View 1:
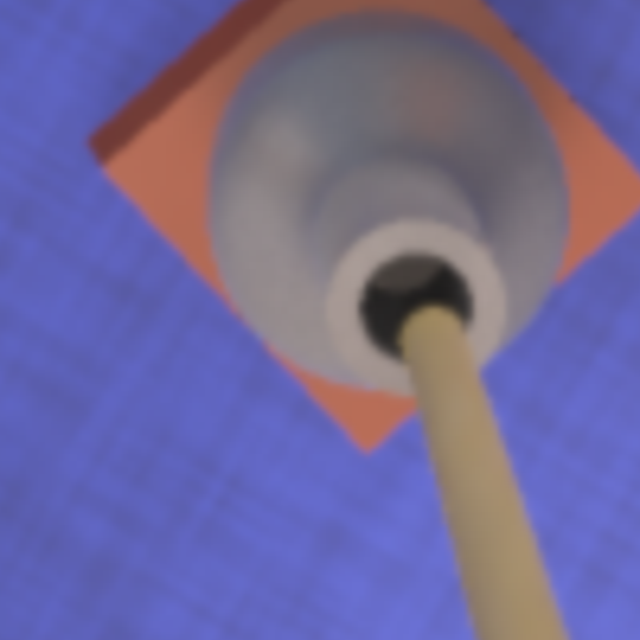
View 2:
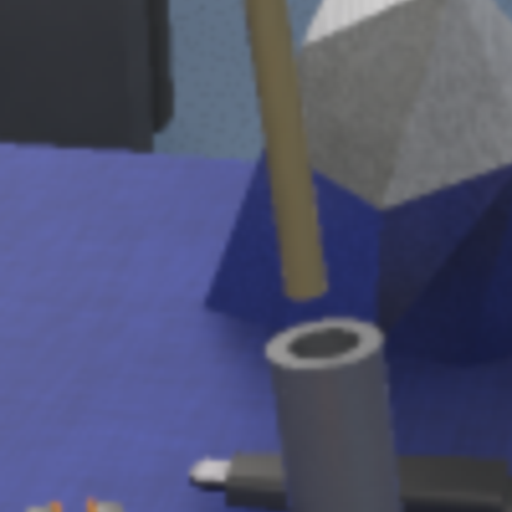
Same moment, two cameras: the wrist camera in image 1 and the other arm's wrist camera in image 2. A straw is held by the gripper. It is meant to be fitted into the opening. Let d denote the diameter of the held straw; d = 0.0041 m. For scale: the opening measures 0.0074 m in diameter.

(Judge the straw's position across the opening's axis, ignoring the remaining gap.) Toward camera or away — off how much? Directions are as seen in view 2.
0.8 mm away from the camera.
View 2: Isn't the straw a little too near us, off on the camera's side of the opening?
No
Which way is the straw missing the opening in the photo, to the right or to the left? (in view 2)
It's missing it to the left.
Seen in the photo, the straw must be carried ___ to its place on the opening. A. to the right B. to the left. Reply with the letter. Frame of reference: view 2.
A
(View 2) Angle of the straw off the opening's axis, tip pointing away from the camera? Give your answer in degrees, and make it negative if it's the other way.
0.1
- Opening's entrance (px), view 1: (416, 308)
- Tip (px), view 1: (433, 339)
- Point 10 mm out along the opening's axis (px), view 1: (423, 335)
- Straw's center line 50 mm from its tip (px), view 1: (481, 500)
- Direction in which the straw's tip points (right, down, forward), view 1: [-0.06, -0.15, 0.99]
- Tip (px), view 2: (306, 290)
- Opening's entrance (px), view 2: (324, 343)
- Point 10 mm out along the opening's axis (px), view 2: (311, 249)
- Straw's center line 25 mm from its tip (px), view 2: (271, 45)
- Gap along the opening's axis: 5.5 mm
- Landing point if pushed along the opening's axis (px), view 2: (312, 341)
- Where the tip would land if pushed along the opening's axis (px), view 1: (429, 325)
